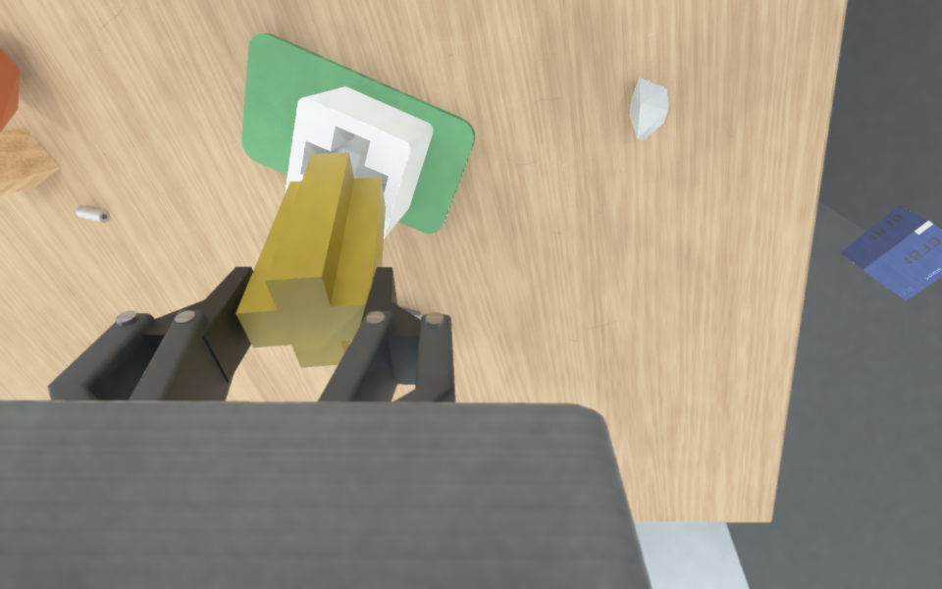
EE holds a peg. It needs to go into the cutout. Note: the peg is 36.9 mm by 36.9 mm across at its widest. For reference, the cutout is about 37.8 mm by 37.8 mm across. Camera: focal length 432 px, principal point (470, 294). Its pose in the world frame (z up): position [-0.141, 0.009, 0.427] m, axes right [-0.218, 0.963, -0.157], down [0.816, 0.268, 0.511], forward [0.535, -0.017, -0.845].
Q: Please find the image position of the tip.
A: (339, 195)
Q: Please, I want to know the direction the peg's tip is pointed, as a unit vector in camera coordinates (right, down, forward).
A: [-0.11, -0.67, 0.73]
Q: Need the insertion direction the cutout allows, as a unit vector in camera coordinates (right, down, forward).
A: [0.16, -0.51, 0.84]
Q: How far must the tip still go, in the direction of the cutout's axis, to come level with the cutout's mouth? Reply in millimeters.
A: 9.6 mm
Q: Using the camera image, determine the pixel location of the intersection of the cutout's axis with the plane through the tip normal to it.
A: (334, 181)
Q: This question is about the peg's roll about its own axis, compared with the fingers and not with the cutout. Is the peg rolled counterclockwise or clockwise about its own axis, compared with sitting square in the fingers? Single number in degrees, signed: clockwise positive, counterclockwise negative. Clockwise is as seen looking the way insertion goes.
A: +0.3
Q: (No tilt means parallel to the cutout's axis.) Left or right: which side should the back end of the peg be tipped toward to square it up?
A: Left
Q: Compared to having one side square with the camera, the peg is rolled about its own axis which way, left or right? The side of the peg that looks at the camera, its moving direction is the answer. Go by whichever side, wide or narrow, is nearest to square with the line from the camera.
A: left
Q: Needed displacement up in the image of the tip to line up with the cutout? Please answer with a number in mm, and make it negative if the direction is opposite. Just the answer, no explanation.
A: +5.7
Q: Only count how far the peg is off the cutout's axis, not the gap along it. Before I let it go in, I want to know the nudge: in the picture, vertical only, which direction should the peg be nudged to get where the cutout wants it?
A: Up
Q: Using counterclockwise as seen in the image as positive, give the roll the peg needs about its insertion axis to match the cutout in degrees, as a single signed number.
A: -20.4
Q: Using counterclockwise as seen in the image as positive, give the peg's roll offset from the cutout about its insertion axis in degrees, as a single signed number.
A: 20.4
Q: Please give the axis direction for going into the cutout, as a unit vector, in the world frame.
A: [0.00, 0.00, -1.00]
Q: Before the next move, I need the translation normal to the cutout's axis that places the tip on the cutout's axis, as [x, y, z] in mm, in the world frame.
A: [-5.3, -2.5, 0.0]
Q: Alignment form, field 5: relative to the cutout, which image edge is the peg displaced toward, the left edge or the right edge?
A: Right edge
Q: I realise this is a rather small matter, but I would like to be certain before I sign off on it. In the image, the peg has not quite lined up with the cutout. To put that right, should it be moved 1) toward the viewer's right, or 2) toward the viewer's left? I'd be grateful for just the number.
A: 2
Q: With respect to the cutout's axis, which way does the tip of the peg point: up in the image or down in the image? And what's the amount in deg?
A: up, 11.1 degrees
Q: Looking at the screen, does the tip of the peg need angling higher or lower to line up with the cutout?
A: Lower
